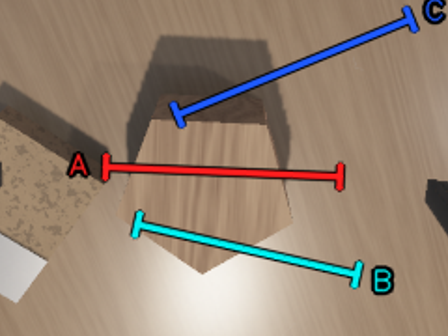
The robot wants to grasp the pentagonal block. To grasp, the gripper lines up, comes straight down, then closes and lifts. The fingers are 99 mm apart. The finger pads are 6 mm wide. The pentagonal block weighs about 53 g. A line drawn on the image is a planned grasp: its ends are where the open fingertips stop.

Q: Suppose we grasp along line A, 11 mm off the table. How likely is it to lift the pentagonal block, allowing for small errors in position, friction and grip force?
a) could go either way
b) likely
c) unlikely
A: b
